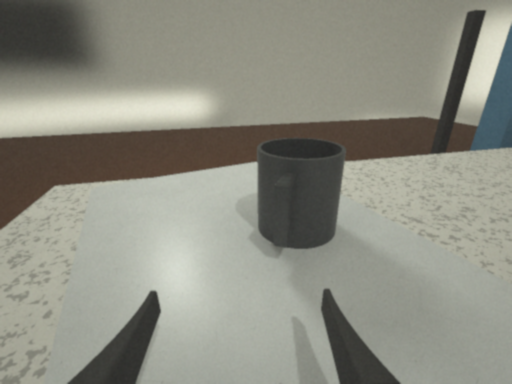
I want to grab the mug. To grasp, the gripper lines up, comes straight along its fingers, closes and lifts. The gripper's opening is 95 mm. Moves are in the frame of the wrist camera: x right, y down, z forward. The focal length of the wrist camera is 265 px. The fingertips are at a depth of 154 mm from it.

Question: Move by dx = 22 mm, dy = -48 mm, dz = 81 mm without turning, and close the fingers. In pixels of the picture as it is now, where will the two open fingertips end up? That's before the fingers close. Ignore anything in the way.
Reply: (217, 208) and (324, 207)

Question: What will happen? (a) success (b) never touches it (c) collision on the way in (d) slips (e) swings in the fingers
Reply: a

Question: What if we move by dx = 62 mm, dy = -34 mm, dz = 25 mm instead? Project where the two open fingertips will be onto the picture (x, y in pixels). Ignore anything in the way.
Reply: (264, 236) and (404, 234)
